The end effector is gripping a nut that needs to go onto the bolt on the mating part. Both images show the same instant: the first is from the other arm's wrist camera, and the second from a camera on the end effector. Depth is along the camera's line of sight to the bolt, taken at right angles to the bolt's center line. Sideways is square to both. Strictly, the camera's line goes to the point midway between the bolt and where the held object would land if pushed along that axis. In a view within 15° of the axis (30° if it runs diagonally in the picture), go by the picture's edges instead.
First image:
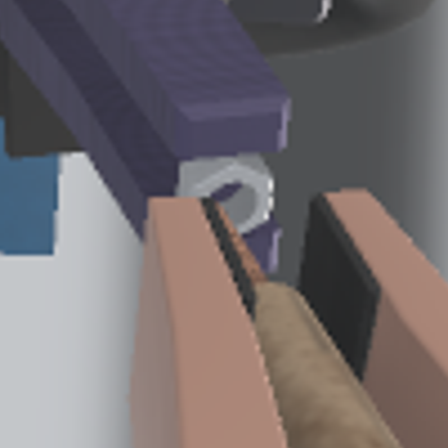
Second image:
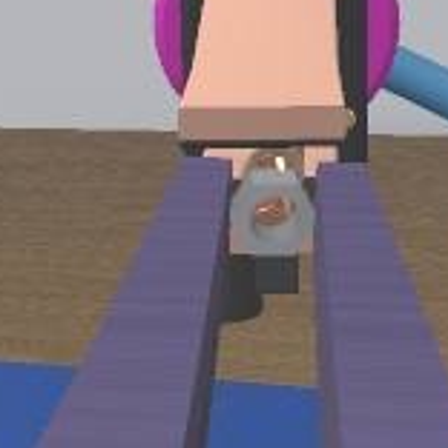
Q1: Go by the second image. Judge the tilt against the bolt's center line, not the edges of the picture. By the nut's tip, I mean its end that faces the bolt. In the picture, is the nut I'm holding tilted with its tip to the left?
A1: Yes

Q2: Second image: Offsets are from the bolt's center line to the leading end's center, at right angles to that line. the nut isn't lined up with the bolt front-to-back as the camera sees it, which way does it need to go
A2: back, away from the camera
